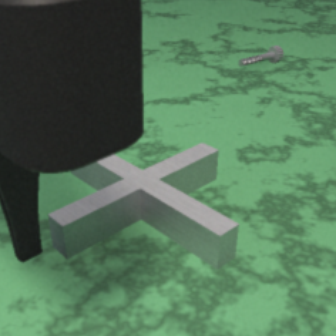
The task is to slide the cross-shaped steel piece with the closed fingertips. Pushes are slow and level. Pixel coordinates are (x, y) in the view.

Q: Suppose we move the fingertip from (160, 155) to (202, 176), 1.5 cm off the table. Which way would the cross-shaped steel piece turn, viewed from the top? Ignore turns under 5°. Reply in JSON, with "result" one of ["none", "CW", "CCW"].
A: {"result": "CW"}
